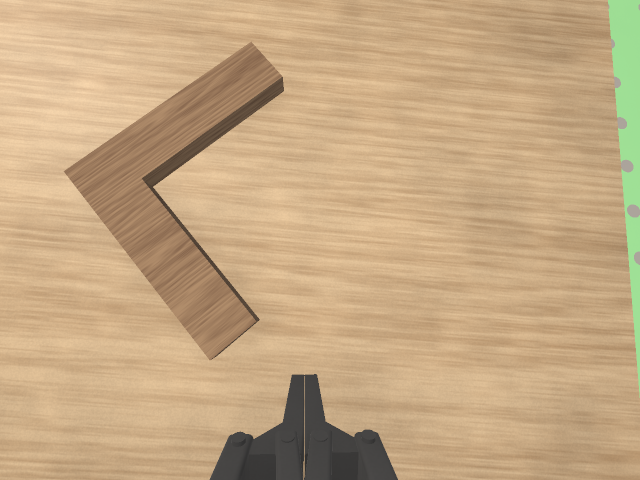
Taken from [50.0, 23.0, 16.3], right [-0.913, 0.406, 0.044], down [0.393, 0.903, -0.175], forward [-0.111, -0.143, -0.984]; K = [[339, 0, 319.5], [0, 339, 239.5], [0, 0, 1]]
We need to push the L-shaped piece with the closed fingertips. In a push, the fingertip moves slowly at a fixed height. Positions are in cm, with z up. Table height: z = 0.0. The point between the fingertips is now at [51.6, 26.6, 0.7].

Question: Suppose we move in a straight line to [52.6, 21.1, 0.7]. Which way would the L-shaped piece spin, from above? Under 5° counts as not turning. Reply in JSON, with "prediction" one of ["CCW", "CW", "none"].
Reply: {"prediction": "none"}

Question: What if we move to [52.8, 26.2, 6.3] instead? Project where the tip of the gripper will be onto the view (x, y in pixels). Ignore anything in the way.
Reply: [259, 456]
